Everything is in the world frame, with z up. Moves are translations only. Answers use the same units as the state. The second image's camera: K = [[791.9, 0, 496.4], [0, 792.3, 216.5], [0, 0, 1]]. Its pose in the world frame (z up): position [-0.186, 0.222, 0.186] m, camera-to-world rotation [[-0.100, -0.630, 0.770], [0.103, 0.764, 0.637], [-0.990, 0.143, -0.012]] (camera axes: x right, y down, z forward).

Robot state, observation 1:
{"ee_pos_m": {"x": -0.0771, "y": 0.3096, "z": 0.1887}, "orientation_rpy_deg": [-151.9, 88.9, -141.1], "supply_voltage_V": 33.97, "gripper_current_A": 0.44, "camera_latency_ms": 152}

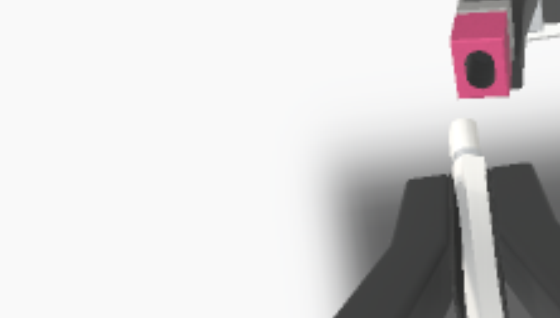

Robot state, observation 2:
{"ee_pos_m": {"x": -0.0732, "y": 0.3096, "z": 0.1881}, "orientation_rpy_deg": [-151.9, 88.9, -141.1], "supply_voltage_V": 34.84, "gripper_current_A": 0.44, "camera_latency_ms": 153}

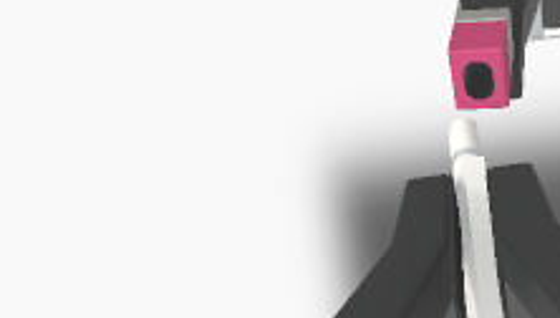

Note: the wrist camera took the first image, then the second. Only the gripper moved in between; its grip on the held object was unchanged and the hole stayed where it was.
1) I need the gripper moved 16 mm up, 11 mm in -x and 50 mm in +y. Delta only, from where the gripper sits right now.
{"x": -0.0110, "y": 0.0500, "z": 0.0160}

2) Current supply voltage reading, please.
34.84 V
